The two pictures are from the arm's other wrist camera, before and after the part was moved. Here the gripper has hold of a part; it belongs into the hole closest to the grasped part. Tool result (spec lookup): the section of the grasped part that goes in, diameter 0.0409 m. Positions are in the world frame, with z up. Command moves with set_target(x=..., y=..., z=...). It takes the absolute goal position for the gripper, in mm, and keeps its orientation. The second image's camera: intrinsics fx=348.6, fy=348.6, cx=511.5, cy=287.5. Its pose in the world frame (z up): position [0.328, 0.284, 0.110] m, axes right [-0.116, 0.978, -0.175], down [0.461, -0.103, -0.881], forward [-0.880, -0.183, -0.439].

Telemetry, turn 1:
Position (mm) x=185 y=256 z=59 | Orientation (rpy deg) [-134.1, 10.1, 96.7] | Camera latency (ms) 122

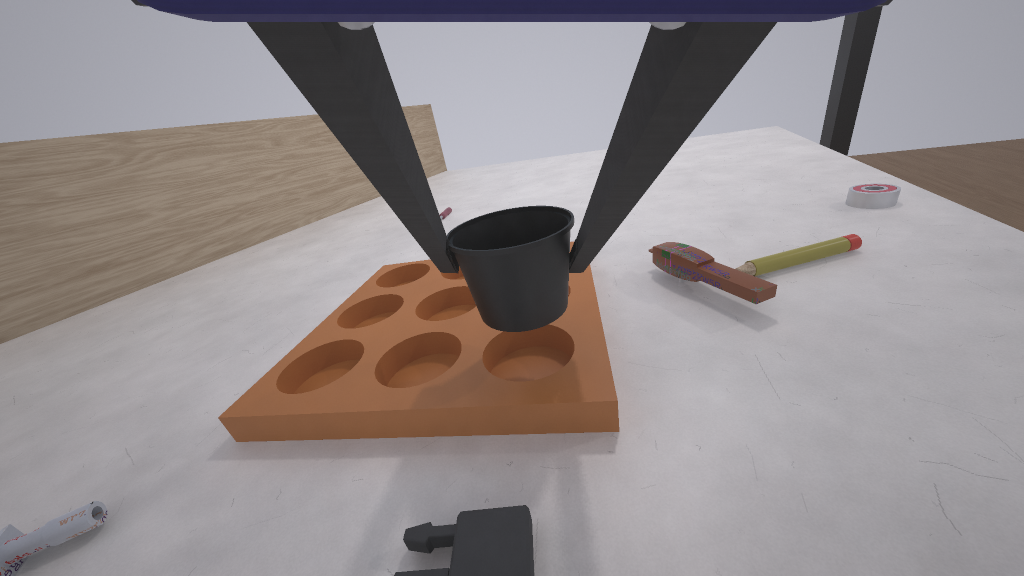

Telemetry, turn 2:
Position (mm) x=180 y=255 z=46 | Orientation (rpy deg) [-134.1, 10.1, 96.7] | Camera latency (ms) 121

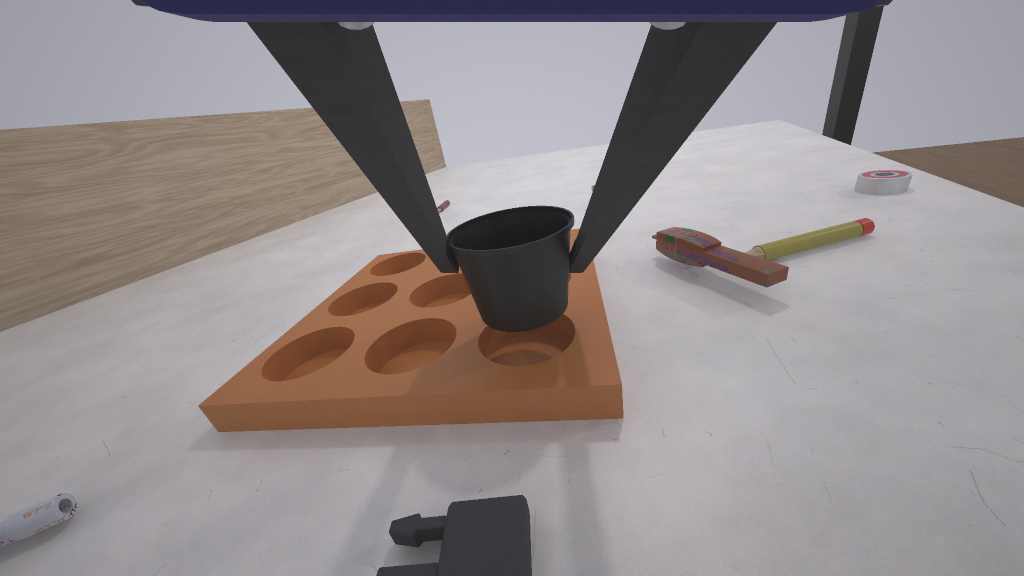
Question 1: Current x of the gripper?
180 mm
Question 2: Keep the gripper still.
set_target(x=180, y=255, z=46)
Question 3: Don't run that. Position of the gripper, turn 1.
x=185 y=256 z=59
